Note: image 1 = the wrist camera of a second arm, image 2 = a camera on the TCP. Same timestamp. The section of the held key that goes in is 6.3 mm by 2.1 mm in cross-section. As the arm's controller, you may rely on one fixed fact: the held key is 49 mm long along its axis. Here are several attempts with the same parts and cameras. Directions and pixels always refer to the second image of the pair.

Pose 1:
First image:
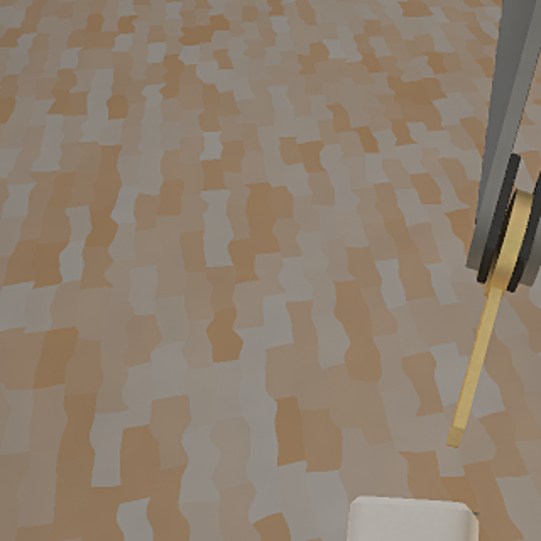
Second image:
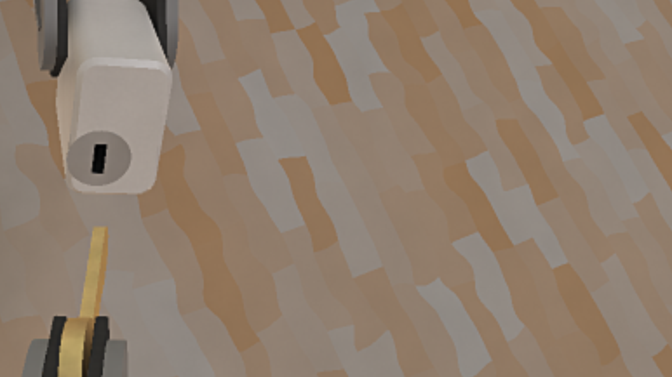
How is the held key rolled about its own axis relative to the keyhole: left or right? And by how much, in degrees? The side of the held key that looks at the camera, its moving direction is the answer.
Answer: 11.2° left

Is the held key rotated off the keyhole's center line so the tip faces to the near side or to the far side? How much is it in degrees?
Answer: 3.0° to the far side

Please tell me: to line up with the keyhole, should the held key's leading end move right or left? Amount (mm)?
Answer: 1.9 mm right

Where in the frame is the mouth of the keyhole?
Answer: [99, 158]

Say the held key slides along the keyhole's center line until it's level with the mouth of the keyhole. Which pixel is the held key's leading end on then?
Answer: [95, 193]

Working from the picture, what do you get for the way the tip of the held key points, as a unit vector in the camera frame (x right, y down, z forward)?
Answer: [-0.01, -0.50, 0.86]

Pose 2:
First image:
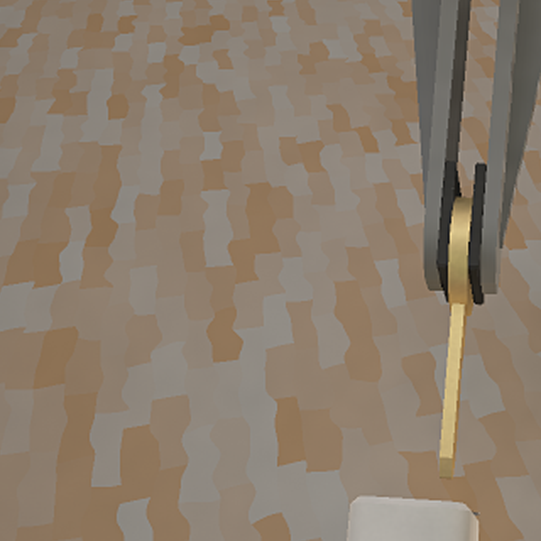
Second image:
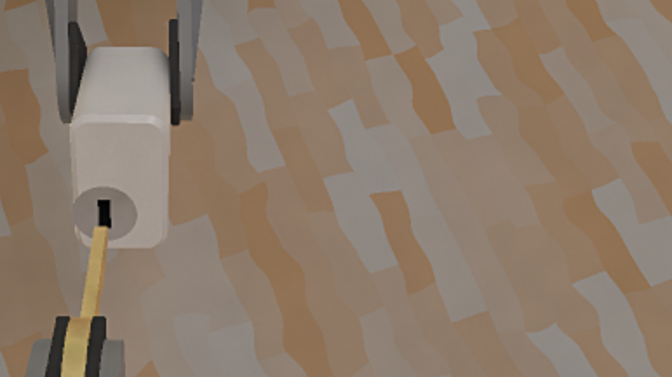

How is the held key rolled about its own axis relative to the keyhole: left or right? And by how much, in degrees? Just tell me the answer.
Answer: 0.0°

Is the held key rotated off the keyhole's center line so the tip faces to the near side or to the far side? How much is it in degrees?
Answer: 0.0°

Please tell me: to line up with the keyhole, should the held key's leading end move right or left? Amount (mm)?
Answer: 0.0 mm

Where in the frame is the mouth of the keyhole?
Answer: [104, 214]

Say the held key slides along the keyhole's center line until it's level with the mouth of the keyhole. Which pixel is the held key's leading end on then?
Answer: [104, 214]

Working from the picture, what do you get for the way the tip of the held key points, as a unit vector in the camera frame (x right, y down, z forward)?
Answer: [-0.01, -0.50, 0.86]

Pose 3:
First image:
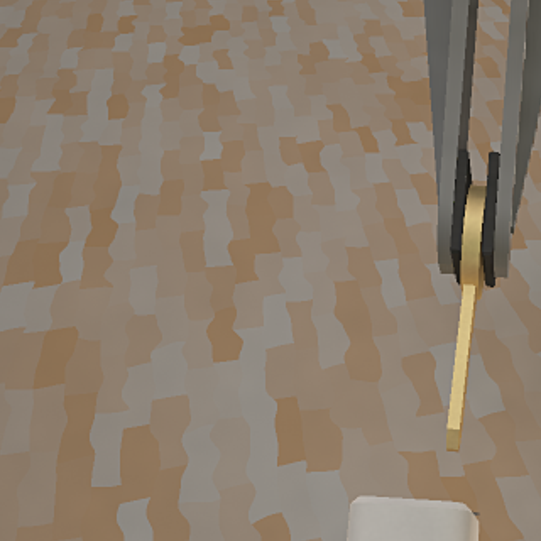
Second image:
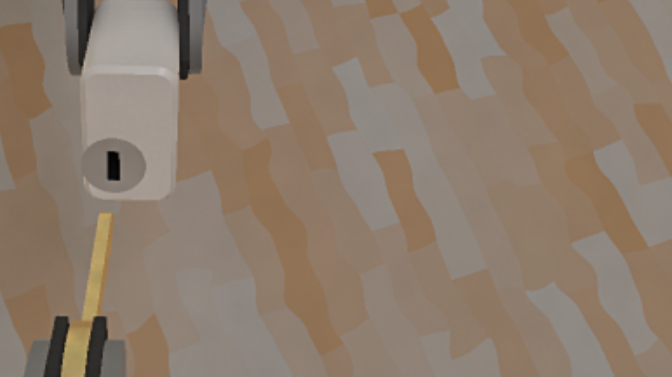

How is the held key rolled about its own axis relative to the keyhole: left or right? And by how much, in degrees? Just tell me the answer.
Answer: 0.7° left

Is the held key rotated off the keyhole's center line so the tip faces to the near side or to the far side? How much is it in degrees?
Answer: 3.7° to the near side

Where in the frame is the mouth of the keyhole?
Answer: [113, 165]

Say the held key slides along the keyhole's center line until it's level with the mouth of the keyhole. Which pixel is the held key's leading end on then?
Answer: [111, 181]

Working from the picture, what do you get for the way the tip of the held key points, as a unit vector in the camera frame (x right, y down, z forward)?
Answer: [0.02, -0.59, 0.81]
